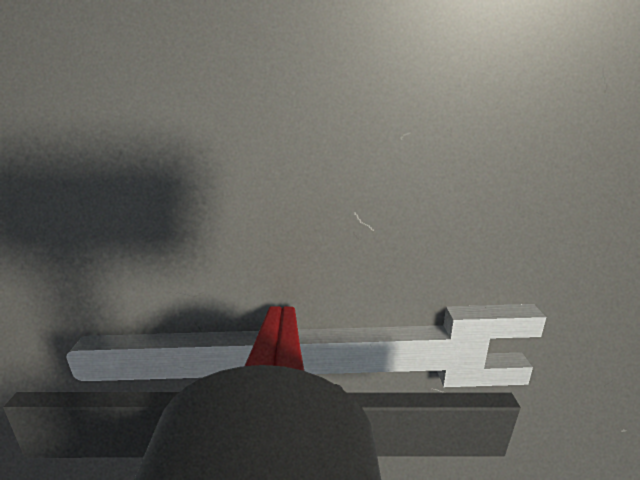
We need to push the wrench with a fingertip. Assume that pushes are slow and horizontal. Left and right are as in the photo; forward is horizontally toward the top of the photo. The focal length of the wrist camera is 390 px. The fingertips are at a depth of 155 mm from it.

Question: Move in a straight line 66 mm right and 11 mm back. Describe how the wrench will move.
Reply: It slides along with almost no turn.

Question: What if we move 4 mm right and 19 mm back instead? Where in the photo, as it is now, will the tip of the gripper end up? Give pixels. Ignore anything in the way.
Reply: (292, 348)

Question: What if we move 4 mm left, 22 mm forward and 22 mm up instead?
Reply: (261, 293)
